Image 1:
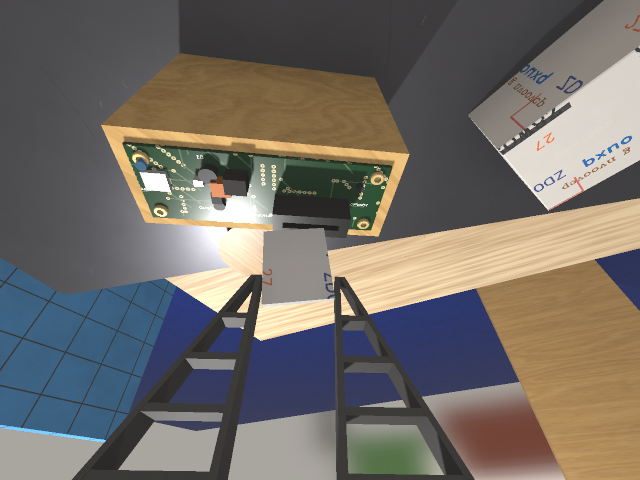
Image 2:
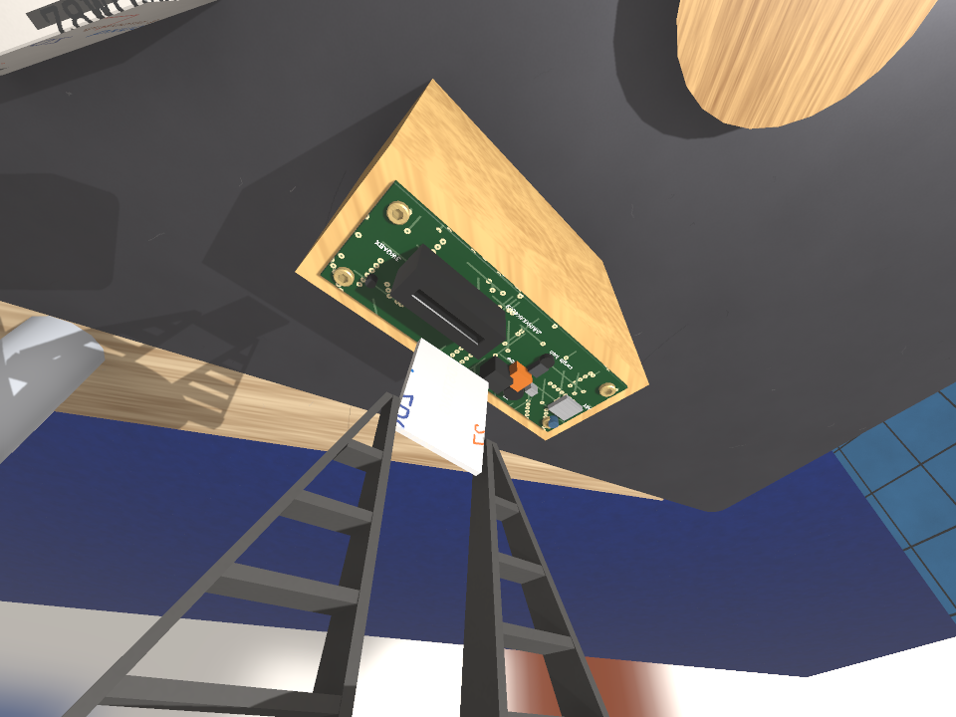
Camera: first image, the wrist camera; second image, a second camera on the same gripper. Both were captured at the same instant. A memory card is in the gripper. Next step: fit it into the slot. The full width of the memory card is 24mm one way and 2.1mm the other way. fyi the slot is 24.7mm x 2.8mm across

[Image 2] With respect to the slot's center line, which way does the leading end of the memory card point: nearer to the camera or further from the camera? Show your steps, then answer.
If it were straight, the memory card would be seen about 43° from end-on
It's seen about 39° from end-on
Its rear end leans 43 - 39 = 4° nearer to the camera, so its leading end points further from the camera
Answer: Further

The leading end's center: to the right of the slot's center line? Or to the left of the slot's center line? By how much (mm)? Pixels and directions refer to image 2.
2.6 mm right

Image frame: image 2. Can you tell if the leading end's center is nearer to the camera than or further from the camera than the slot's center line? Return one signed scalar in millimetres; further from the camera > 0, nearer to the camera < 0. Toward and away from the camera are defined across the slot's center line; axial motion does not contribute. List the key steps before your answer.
Image 2: leading end at (454, 362), slot at (450, 318)
Image 1: leading end at (294, 231), slot at (311, 226)
Let g be the gap along the axis, d the offset away from image 2's camera, and s the offset to the right in image 2
s ≈ 2.6 mm
In image 2 it looks 12.3 mm out along the axis: 0.61 g + 0.79 d - 0.01 s = 12.3
In image 1 it looks 1.6 mm out along the axis: 0.71 g - 0.61 d + 0.36 s = 1.6
Solving: g = 8.6 mm, d = 8.9 mm
Answer: 8.9

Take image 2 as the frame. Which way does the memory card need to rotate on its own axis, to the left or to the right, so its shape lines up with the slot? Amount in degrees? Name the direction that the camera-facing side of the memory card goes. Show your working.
Across its leading end, its midline runs from (419, 339) to (486, 384)
Matched to the slot, that would run from (421, 337) to (484, 386)
So it's rolled about 5° to the left
Answer: 5° right

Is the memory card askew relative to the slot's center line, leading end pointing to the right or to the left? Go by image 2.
Right

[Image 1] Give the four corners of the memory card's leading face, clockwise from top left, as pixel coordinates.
(263, 231), (323, 227), (323, 230), (264, 234)

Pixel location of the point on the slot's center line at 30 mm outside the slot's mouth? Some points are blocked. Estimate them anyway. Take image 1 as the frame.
(311, 284)

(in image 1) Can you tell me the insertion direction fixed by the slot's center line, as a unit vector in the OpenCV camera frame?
[-0.04, -0.72, 0.69]

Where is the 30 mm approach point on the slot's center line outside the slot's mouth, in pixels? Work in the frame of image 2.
(439, 396)

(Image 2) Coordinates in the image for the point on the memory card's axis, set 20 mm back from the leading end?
(444, 412)

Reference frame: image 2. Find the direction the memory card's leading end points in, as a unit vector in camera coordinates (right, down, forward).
[0.07, -0.61, 0.79]

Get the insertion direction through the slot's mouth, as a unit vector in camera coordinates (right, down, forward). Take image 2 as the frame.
[0.03, -0.68, 0.74]

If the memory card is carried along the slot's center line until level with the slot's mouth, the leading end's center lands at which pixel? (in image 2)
(456, 342)

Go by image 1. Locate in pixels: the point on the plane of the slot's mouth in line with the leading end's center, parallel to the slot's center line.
(294, 216)
